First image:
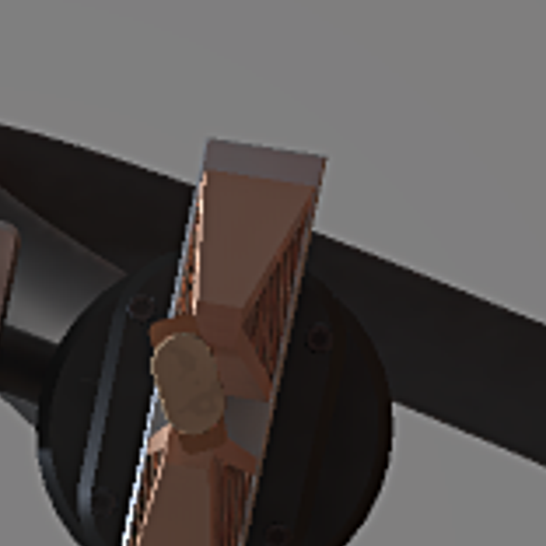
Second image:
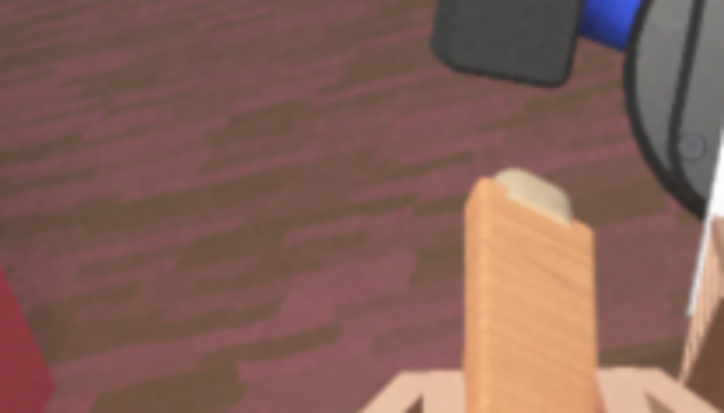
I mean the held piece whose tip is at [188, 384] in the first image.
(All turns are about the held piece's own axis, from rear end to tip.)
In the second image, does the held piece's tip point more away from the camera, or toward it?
Away
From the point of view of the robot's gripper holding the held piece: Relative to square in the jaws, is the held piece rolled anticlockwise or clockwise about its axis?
Clockwise
